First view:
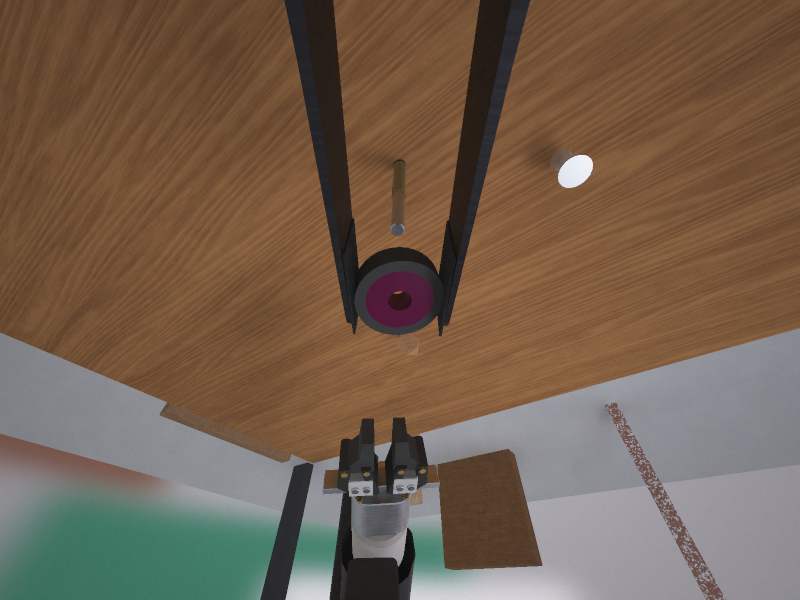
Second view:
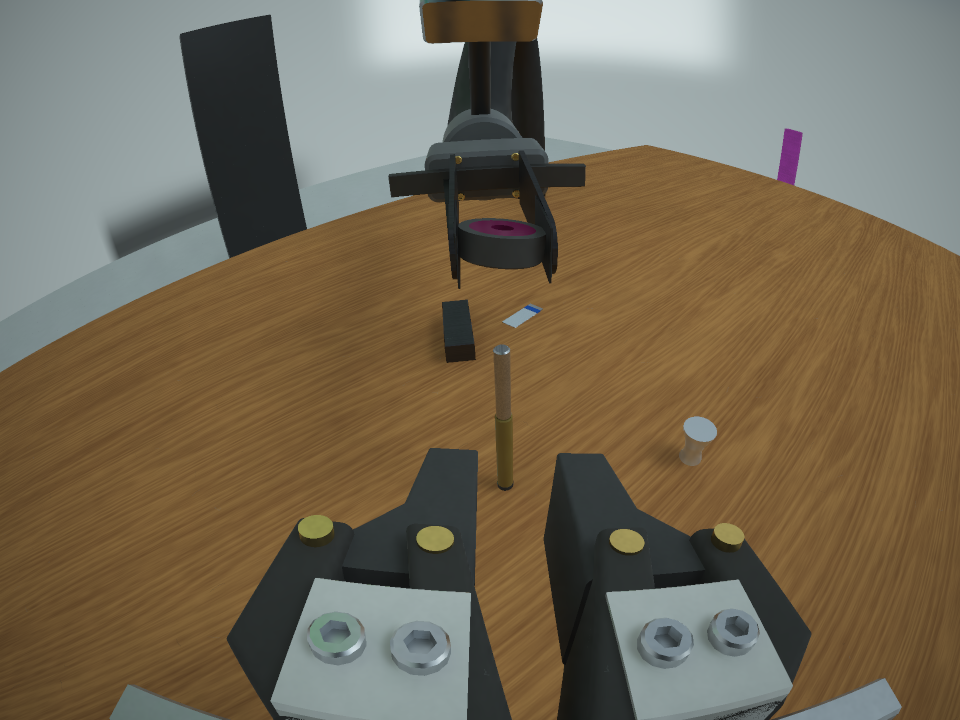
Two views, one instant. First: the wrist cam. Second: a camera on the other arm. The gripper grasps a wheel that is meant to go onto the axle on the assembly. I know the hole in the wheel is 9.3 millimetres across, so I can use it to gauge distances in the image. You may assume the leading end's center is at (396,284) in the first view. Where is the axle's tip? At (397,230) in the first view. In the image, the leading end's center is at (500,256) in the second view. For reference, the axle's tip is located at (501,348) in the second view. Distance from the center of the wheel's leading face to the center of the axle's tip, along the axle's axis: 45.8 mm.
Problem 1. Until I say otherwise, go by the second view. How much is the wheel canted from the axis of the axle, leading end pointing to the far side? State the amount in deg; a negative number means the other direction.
-7
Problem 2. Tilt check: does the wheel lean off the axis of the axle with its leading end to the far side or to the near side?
Near side
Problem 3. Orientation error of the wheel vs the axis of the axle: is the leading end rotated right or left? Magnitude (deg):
6 deg left
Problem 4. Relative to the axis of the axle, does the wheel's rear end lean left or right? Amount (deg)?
6 deg right
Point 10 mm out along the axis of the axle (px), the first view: (396,240)
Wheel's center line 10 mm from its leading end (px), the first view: (399,298)
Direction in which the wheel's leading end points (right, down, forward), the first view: [-0.10, -0.59, 0.80]
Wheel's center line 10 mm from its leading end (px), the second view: (502,232)
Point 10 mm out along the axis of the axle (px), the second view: (501,330)
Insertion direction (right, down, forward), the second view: [0.05, 0.80, 0.60]
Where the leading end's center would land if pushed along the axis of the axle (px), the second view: (503,348)
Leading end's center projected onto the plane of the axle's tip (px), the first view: (398,230)
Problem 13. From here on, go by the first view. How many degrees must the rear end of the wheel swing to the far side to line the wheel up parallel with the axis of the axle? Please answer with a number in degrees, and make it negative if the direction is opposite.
7
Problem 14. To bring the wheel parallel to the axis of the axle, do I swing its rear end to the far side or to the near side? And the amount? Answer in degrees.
7 deg to the far side
